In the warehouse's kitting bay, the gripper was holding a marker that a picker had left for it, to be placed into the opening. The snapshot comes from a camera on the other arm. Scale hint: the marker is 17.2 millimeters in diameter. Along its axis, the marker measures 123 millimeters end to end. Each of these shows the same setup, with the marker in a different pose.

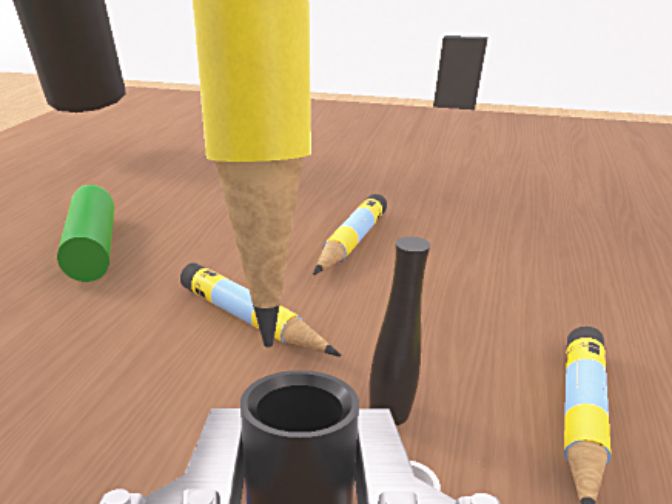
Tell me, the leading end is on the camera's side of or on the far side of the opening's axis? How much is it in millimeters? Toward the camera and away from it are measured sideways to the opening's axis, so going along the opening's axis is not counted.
3.2 mm to the camera's side
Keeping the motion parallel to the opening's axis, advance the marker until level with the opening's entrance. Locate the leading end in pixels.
[270, 409]
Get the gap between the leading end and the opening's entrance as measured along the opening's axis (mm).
15.0

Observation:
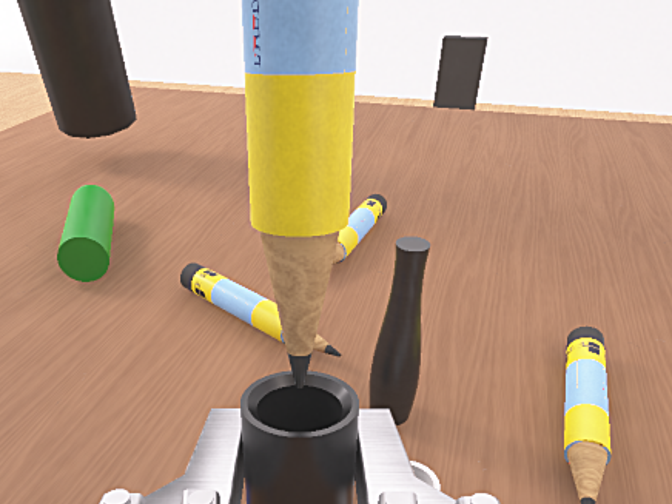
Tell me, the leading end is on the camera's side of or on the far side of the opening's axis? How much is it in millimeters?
0.0 mm
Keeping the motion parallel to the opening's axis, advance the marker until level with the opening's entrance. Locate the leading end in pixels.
[299, 400]
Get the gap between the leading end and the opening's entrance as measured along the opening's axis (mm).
3.6
